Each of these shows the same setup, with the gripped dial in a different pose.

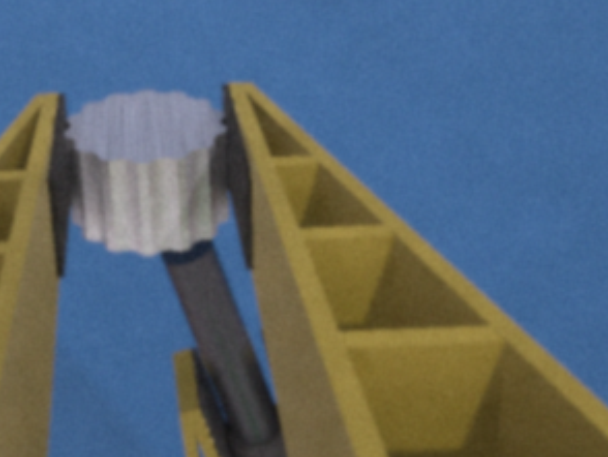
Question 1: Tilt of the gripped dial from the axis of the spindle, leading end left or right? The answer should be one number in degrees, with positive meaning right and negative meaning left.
-16
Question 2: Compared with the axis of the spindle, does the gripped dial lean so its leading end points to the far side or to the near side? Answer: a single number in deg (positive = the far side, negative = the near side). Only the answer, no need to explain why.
+2
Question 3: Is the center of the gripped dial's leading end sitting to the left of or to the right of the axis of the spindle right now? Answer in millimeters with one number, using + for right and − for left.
-2.9
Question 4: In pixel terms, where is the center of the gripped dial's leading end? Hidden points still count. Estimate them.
(150, 209)
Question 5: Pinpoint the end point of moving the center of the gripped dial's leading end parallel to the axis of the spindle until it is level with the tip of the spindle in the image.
(171, 261)

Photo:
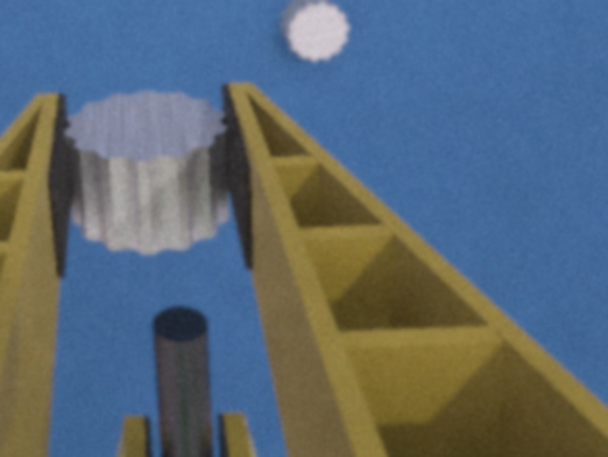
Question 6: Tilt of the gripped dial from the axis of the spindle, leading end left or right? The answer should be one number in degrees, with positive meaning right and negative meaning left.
0
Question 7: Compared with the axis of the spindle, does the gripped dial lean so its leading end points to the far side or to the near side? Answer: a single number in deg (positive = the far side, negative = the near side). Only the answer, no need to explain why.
-1
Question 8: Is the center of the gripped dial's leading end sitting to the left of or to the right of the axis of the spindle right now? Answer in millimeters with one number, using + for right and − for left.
-3.3
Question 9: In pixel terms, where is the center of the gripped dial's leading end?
(150, 209)
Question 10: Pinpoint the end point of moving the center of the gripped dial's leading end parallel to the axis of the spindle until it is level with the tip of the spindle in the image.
(156, 308)
